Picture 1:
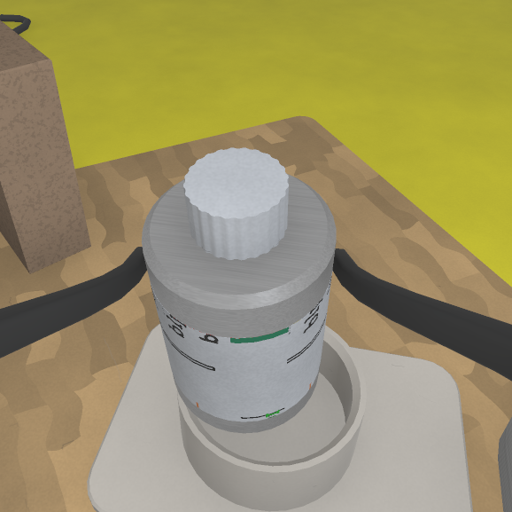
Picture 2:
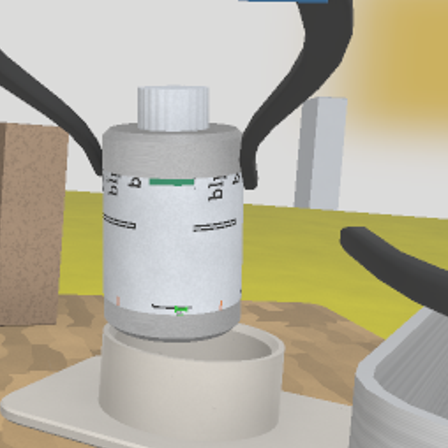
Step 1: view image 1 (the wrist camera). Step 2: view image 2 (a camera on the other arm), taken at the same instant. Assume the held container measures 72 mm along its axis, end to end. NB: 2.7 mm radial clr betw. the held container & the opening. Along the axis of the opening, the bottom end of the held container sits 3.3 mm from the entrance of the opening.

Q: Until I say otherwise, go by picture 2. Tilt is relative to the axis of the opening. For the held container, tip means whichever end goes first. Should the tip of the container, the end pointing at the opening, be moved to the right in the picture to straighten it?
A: No
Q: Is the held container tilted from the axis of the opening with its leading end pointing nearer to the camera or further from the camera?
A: Further
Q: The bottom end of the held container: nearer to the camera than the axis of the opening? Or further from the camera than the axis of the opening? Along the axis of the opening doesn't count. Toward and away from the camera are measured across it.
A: Further
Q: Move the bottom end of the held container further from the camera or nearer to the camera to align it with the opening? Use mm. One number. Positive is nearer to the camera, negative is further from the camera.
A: +4.0
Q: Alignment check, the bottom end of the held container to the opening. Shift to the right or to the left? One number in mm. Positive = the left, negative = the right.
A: -6.8
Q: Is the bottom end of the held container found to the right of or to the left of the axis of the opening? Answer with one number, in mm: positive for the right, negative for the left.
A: -6.8
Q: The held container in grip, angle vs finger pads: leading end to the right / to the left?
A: Right
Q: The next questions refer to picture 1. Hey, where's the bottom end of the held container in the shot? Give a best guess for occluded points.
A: [246, 364]
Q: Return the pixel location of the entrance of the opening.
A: [271, 379]
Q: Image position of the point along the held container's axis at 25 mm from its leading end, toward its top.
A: [243, 315]
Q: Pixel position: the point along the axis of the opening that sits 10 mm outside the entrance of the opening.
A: [272, 358]
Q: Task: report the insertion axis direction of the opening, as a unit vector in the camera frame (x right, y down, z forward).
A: [-0.01, 0.78, 0.62]
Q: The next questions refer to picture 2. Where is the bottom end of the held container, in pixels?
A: [171, 320]
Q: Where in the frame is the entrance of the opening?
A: [192, 335]
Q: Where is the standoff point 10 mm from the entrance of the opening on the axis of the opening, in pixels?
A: [195, 303]
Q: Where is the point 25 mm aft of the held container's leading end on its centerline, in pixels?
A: [172, 241]
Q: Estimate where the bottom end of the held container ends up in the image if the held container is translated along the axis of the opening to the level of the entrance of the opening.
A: [171, 330]
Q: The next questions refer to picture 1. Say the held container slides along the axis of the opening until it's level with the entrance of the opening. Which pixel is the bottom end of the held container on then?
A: [245, 371]
